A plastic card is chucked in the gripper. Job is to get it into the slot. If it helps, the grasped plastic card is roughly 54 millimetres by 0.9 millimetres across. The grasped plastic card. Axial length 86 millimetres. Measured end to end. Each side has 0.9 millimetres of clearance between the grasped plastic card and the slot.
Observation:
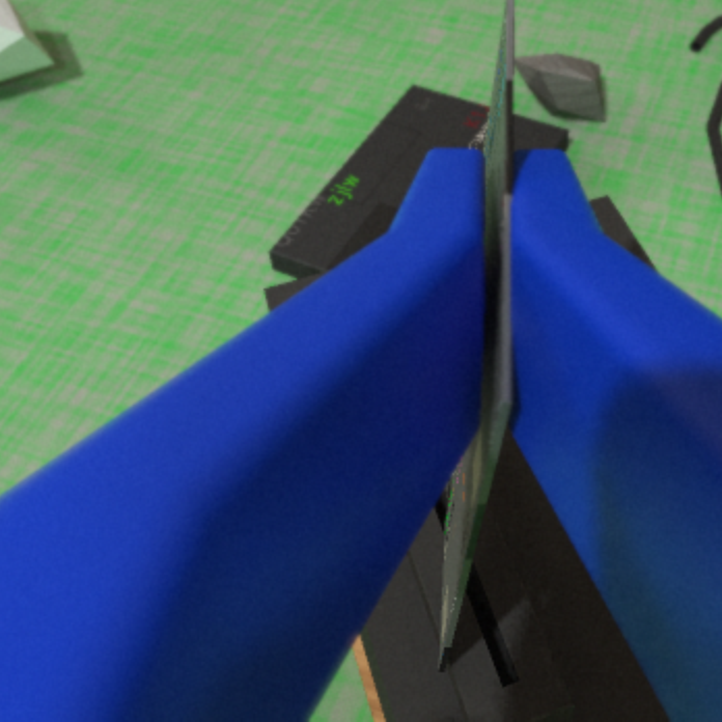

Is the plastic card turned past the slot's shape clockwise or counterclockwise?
clockwise
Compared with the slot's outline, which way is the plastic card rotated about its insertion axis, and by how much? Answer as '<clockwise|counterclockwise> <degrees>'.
clockwise 21
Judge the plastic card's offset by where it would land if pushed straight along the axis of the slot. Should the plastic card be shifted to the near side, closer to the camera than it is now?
Yes
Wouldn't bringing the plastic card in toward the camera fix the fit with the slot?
Yes
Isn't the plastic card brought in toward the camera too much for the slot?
No
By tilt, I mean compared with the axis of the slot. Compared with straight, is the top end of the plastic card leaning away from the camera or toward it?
Toward
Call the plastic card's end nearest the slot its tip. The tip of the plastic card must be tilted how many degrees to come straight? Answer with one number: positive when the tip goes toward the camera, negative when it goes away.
+9°
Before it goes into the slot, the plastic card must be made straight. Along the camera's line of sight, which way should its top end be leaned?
Away from the camera
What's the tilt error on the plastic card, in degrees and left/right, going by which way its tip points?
6° left
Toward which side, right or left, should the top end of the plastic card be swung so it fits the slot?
left
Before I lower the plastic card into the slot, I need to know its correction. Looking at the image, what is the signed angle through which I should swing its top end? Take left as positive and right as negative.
6°
